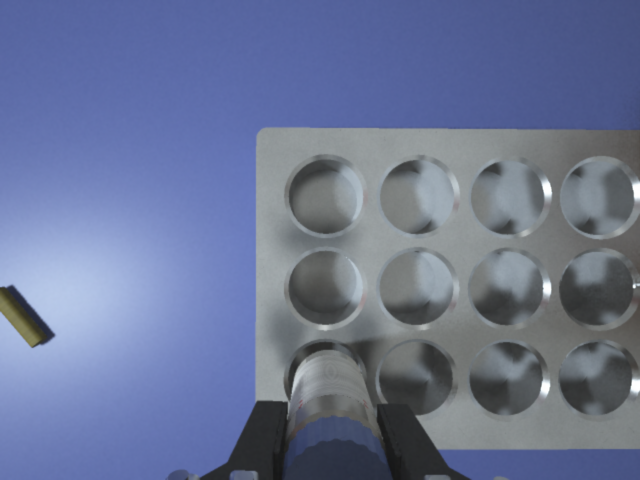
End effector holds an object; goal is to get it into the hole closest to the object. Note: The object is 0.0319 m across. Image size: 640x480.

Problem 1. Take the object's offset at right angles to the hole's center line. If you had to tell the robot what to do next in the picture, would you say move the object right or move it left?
I'd say move it left.
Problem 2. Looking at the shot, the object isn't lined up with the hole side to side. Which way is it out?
Right
